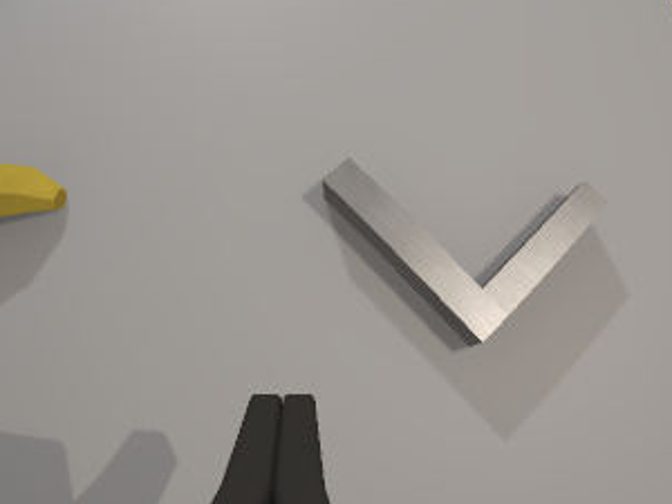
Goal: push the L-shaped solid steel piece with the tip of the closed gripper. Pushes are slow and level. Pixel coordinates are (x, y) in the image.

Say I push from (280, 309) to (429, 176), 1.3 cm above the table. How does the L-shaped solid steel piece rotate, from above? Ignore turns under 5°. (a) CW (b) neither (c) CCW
a
